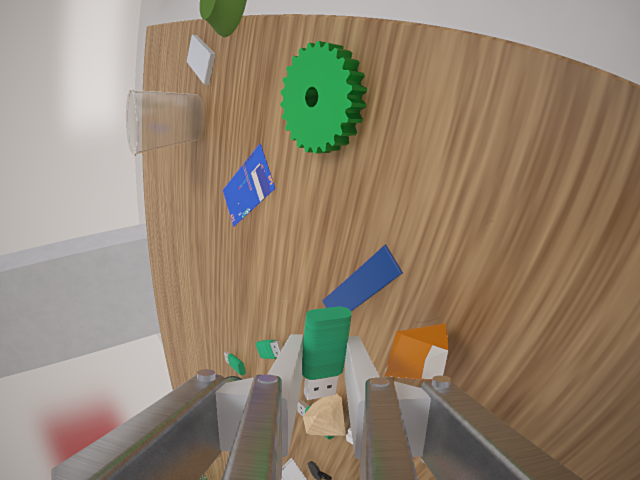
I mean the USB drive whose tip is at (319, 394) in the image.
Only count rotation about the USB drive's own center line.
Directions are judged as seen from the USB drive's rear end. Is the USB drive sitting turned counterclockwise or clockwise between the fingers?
counterclockwise
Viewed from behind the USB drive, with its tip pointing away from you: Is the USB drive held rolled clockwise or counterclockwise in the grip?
counterclockwise
